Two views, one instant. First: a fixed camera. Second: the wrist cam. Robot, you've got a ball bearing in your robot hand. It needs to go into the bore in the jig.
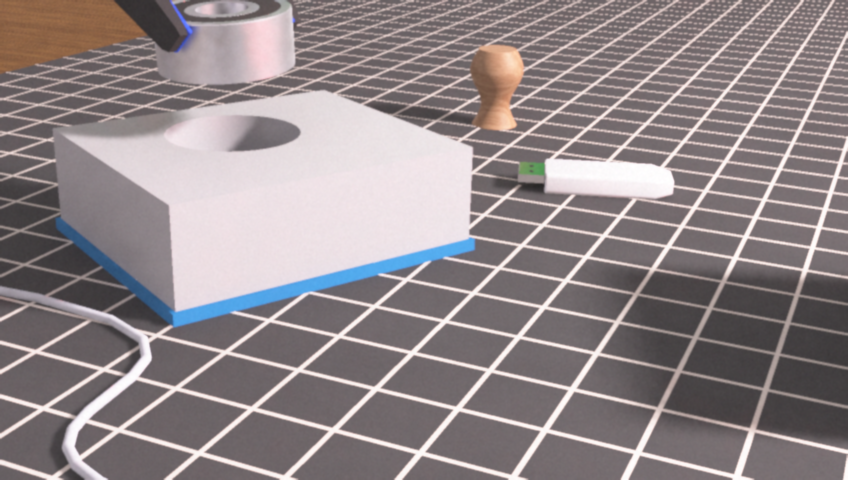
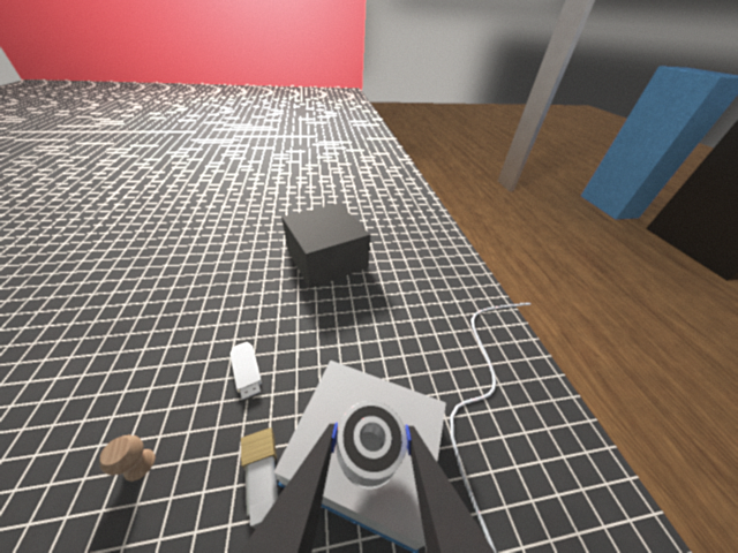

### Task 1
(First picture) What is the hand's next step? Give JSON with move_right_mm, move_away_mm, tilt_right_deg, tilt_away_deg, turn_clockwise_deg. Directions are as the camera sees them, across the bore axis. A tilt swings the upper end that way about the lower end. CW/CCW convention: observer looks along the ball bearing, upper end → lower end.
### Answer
{"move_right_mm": 1.1, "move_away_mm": -2.5, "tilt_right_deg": 3, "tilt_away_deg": 3, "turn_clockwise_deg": 0}
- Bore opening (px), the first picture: [233, 132]
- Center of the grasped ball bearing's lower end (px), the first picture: [227, 65]
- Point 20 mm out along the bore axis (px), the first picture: [230, 63]
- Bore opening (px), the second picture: [369, 450]
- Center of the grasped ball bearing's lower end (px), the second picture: [368, 445]
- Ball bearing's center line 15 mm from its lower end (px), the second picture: [372, 436]
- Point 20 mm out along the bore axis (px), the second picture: [371, 440]
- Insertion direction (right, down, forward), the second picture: [-0.05, 0.75, 0.66]
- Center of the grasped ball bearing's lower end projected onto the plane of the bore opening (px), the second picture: [367, 455]
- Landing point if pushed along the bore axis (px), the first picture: [229, 130]

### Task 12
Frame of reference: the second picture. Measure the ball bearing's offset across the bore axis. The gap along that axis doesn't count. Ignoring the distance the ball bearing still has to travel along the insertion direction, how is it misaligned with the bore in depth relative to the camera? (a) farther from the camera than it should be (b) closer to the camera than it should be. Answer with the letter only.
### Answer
b

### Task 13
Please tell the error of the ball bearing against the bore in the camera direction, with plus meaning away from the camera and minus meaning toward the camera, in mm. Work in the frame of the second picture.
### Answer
-2.7 mm
